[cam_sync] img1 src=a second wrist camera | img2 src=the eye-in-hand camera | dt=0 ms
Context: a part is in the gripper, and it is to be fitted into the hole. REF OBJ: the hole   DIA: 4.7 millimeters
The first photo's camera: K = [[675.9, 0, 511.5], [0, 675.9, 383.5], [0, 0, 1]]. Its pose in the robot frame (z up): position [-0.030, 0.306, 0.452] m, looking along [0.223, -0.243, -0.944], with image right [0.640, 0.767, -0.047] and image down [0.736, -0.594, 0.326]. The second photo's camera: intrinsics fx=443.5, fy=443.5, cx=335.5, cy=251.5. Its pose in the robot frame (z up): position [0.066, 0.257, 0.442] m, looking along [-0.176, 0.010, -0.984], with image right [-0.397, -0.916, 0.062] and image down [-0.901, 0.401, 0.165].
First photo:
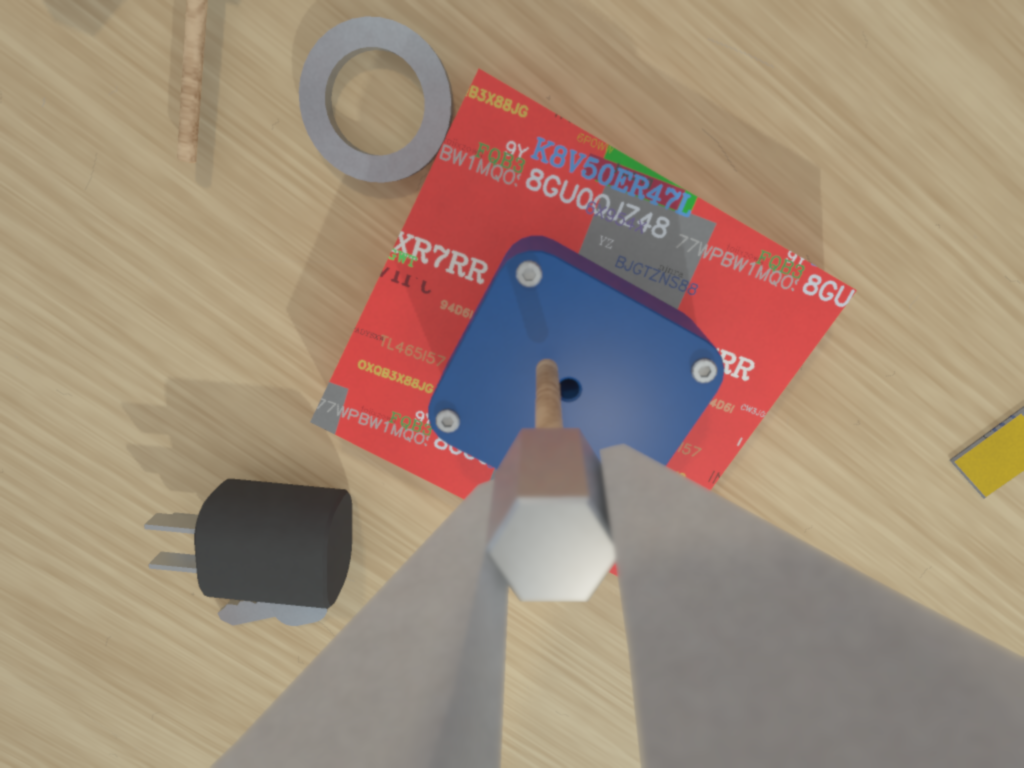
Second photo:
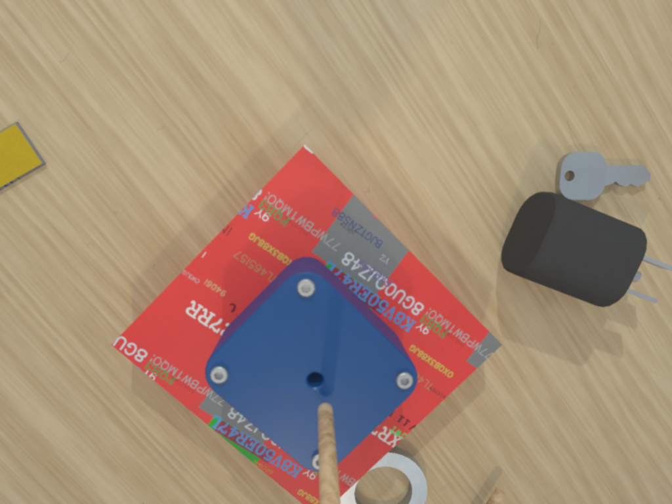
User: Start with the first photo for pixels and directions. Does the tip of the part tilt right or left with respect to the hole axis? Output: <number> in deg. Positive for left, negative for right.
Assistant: 1
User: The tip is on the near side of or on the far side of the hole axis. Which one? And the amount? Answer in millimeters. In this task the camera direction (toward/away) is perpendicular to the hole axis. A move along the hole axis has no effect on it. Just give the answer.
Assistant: Near side, 6.2 mm
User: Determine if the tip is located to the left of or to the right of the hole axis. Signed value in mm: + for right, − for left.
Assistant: -4.2
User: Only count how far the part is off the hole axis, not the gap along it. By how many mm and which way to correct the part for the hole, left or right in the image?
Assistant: 4.2 mm right
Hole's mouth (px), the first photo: x=568, y=389
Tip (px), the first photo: x=547, y=368
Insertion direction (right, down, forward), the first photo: [0.05, -0.33, 0.94]
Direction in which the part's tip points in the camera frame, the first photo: [0.04, -0.32, 0.95]
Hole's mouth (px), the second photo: x=315, y=380
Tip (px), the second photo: x=325, y=409
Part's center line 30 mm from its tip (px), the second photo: x=328, y=478
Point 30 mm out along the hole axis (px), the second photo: x=317, y=439
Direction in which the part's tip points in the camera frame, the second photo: [-0.05, -0.17, 0.98]
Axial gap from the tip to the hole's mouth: 4.2 mm
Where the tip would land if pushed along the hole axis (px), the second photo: x=324, y=402
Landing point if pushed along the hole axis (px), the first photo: x=546, y=362
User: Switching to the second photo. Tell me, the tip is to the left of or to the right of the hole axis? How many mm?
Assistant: Right, 2.5 mm
